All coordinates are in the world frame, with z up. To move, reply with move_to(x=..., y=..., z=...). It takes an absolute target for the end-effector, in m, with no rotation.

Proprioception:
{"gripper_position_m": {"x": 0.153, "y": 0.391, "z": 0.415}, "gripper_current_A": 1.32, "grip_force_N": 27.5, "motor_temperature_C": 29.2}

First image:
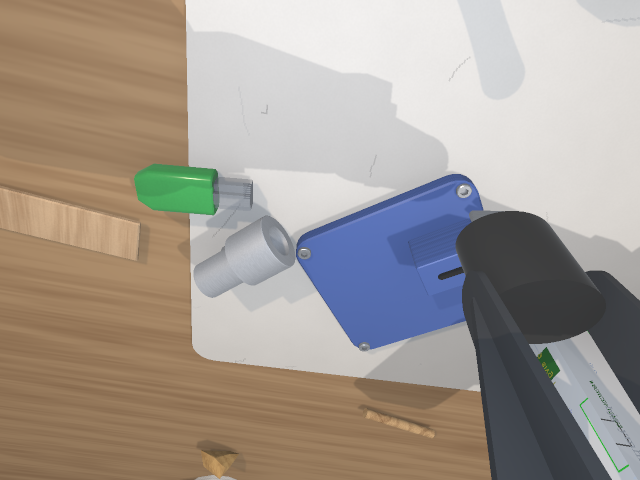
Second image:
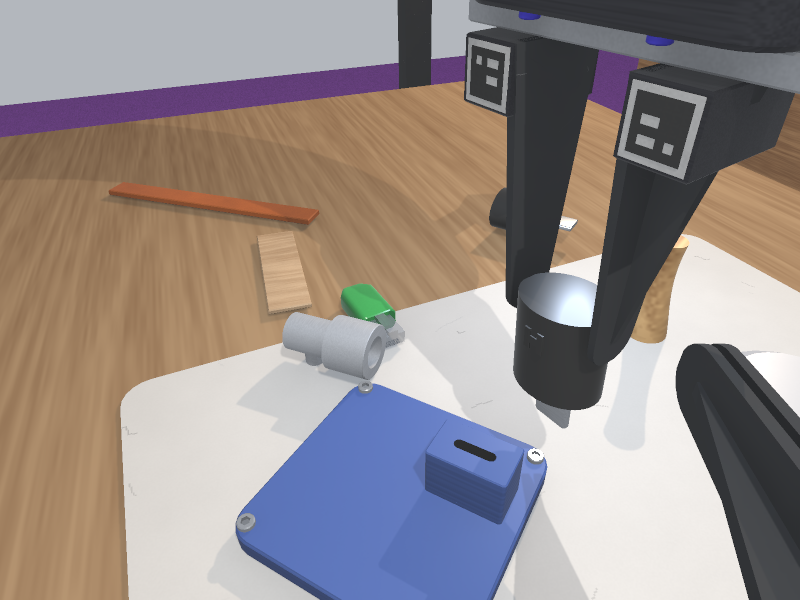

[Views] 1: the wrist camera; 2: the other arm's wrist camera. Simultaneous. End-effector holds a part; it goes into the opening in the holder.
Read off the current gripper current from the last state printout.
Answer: 1.32 A
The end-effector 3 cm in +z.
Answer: move_to(x=0.153, y=0.391, z=0.445)
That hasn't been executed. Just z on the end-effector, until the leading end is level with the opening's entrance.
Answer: move_to(x=0.153, y=0.391, z=0.413)
